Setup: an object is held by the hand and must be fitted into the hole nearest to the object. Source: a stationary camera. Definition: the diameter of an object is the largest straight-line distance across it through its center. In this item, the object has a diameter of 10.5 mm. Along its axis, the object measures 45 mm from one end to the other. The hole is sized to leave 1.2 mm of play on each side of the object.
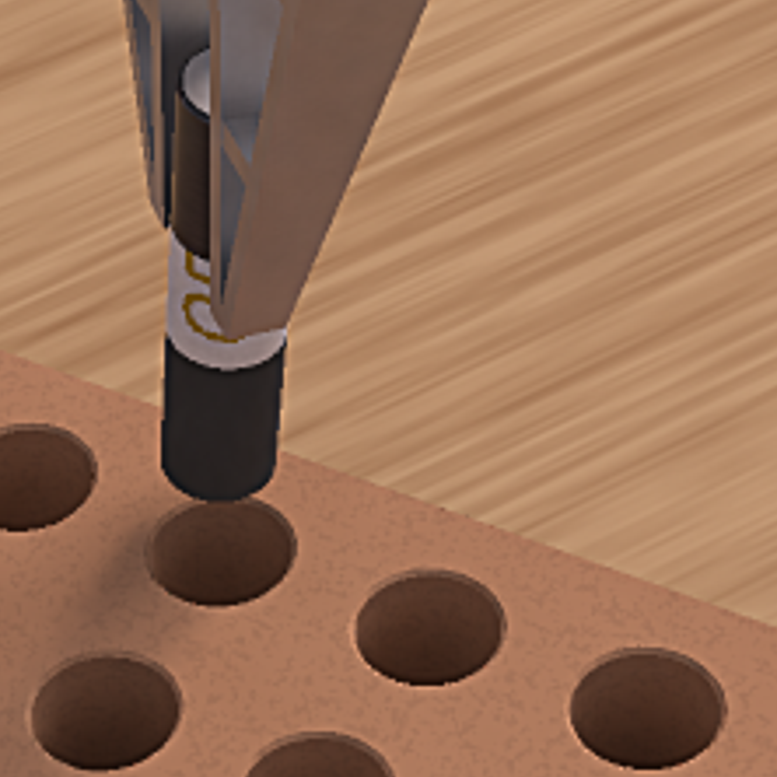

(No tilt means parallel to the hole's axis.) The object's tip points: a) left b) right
a

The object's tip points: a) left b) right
a

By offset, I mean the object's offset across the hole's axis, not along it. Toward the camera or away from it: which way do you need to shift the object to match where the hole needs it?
Toward

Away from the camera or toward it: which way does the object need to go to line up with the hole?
toward

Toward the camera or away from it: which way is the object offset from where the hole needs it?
Away
